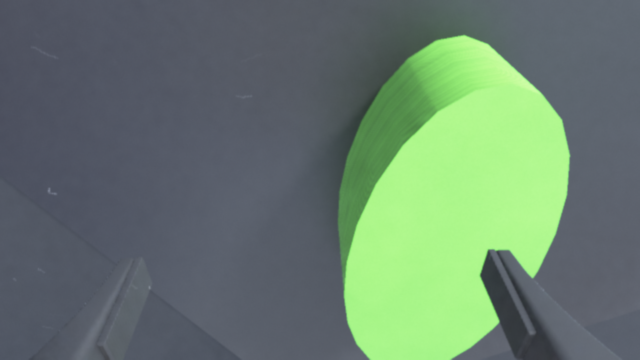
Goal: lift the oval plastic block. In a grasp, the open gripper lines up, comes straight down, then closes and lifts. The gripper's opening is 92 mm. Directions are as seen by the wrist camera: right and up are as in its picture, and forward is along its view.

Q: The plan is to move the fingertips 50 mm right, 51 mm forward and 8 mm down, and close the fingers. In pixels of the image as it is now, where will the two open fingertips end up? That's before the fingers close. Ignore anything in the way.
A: [327, 260] and [558, 255]

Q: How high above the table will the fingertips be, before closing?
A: 38 mm

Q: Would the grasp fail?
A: No

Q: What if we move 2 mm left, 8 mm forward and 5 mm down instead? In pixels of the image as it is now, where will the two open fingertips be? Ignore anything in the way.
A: [151, 280] and [464, 272]

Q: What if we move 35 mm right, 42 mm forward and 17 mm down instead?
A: [288, 290] and [533, 284]
